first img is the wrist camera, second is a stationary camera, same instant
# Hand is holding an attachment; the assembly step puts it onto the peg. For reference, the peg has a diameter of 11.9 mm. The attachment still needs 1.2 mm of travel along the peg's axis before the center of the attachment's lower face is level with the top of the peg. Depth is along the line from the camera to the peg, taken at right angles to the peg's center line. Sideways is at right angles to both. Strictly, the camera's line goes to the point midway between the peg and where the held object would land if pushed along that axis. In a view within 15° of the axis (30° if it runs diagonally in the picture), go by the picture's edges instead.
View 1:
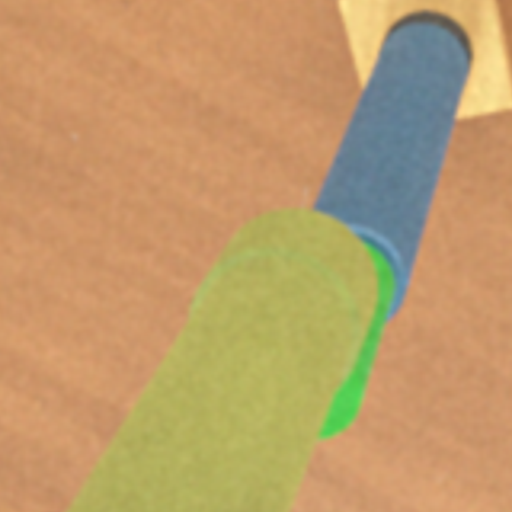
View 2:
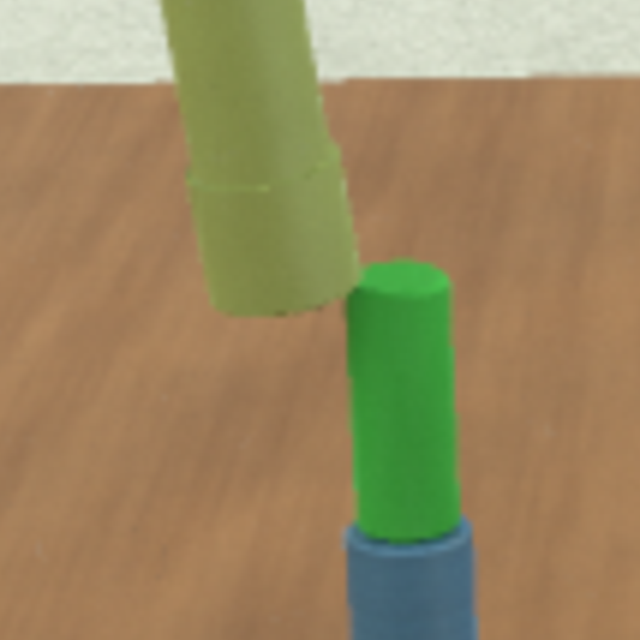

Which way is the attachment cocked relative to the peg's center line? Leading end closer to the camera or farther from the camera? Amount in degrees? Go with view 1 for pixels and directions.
6.9 degrees farther
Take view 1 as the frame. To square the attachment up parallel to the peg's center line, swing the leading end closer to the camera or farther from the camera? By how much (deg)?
6.9 degrees closer
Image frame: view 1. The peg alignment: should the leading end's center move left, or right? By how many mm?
5 mm right
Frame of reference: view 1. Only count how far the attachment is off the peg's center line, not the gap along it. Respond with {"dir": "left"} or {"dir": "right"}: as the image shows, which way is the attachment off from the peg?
{"dir": "left"}
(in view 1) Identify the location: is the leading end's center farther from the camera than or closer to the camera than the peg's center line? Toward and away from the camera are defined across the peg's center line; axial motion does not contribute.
closer
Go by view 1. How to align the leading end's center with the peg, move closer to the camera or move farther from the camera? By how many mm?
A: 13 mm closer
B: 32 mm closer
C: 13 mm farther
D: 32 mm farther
C
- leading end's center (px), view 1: [297, 285]
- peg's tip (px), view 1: [306, 395]
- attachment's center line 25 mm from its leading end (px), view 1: [257, 365]
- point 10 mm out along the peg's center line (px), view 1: [290, 439]
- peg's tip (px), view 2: [396, 276]
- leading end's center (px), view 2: [285, 288]
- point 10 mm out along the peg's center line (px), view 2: [392, 191]
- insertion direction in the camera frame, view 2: [0.03, 0.94, 0.34]
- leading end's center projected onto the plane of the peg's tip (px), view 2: [286, 298]
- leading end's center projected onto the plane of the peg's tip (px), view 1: [299, 280]
